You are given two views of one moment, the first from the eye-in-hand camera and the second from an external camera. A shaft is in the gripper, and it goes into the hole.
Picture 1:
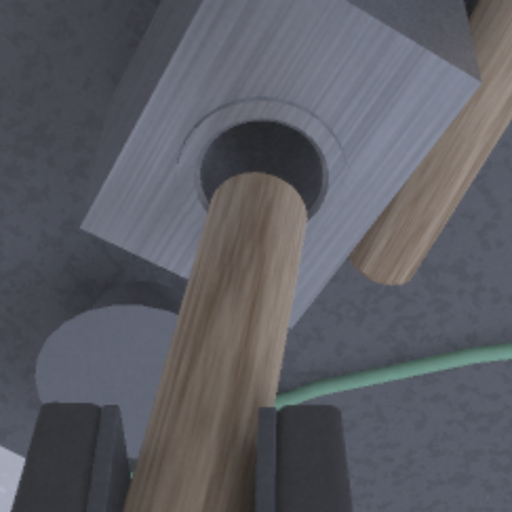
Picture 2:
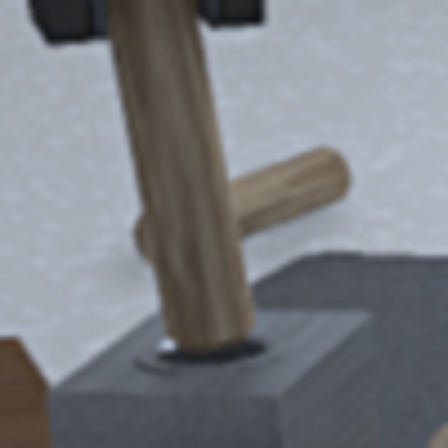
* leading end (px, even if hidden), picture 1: [259, 210]
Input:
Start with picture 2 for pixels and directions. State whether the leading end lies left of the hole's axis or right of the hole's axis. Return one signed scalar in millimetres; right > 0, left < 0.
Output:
0.4
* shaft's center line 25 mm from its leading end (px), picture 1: [237, 306]
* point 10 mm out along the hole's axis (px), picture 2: [206, 293]
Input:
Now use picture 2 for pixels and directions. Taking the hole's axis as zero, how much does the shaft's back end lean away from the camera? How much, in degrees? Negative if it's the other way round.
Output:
-1
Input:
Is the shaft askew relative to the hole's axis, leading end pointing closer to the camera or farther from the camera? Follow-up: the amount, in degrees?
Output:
1° farther
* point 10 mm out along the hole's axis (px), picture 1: [259, 215]
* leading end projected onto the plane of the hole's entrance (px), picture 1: [259, 201]
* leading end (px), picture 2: [212, 339]
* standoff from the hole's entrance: 2.6 mm
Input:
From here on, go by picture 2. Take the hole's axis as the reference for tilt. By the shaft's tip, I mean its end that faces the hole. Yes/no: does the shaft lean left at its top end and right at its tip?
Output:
yes
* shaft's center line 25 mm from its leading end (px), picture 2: [186, 200]
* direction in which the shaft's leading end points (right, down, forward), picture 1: [0.14, -0.74, 0.66]
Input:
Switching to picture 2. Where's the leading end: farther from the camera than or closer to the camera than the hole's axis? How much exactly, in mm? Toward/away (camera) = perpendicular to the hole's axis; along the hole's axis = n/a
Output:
3.8 mm closer
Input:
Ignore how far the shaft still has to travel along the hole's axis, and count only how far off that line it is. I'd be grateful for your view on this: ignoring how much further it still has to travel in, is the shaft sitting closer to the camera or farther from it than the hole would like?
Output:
closer
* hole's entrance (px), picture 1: [261, 180]
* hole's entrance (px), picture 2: [211, 348]
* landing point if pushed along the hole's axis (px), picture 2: [213, 354]
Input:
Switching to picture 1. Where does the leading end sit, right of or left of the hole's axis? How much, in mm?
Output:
0.1 mm left
